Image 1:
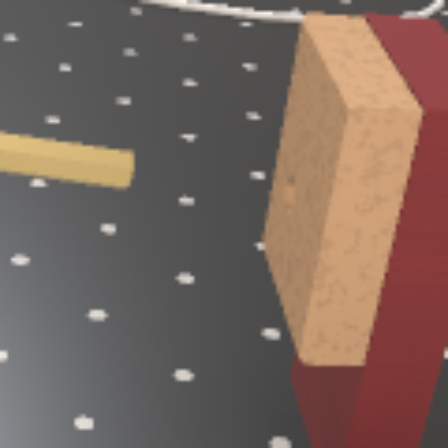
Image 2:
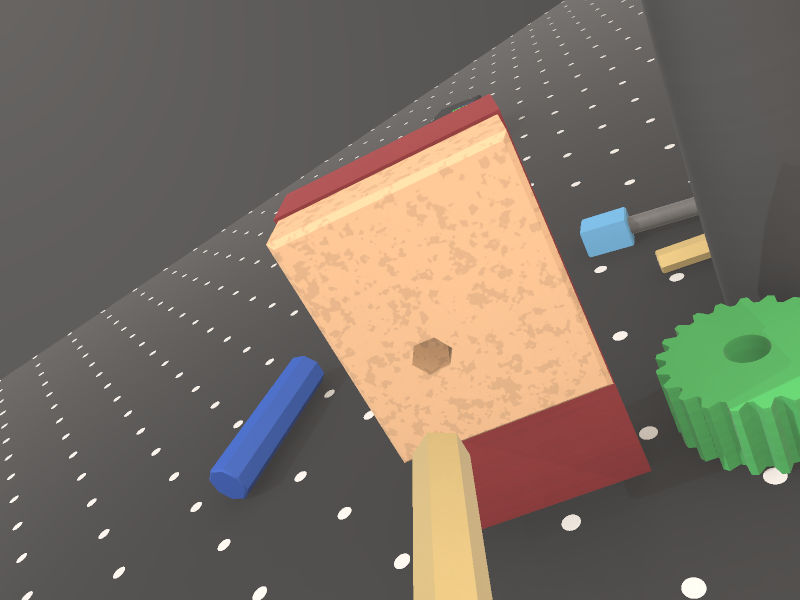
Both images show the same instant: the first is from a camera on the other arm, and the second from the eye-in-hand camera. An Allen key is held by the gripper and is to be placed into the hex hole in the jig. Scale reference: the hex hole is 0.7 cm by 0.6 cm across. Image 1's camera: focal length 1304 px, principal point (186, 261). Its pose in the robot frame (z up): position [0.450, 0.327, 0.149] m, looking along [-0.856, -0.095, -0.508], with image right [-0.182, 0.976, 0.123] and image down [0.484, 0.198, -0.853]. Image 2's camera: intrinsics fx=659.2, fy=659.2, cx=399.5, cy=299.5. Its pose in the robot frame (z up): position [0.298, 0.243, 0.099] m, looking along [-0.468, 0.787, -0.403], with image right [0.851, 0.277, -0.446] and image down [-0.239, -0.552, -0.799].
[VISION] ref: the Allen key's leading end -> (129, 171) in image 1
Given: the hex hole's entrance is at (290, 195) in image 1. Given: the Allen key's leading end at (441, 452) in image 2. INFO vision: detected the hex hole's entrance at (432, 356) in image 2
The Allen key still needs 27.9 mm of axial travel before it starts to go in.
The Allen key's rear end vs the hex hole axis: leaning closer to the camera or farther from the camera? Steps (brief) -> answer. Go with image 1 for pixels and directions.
If it were straight, the Allen key would be seen about 83° from end-on
It's seen about 77° from end-on
Its rear end leans 83 - 77 = 6° closer to the camera, so its tip points farther from the camera
=> Closer

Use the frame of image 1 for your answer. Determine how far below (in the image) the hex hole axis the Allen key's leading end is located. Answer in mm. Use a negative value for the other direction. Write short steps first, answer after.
Tip at (129, 171), hex hole at (290, 195)
Gap along the axis ≈ 27.9 mm
Pushed straight in, it lands at (296, 180)
Its miss has a component of 14.9 px up in the image
Scale that way ≈ 5.96 px/mm
Offset = 14.9 / 5.96 = 2.5 mm
=> -2.5

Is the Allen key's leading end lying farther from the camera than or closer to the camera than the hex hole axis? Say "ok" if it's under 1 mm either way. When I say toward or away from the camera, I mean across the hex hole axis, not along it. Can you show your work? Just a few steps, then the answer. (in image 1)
Image 1: tip at (129, 171), hex hole at (290, 195)
Image 2: tip at (441, 452), hex hole at (432, 356)
Let g be the gap along the axis, d the offset away from image 1's camera, and s the offset downward in image 1
s ≈ -2.5 mm
In image 1 it looks 26.3 mm out along the axis: 0.97 g + 0.24 d = 26.3
In image 2 it looks 0.4 mm across the axis (right is positive): -0.64 d + 0.76 s = 0.4
Solving: g = 28.0 mm, d = -3.6 mm
=> Closer

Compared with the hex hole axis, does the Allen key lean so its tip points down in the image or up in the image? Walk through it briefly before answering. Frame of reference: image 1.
Tip at (129, 171)
20 mm back along its center line: (8, 153)
If it were straight, that would be at (6, 163)
The difference has a component of 10.4 px up in the image
At about 6.27 px/mm, that's 10.4 / 6.27 = 1.7 mm
Its rear end leans asin(1.7 / 20) = 5° that way, so its tip points down in the image
=> Down
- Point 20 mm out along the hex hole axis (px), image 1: (173, 188)
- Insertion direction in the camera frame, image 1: [0.99, 0.05, 0.16]
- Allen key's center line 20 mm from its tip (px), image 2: (451, 577)
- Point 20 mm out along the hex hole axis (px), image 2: (436, 438)
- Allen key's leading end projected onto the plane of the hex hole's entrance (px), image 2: (433, 332)

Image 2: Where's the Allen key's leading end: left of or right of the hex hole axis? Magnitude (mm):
Right, 0.4 mm

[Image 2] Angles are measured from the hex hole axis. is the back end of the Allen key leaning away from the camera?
no

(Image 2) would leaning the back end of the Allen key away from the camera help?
yes
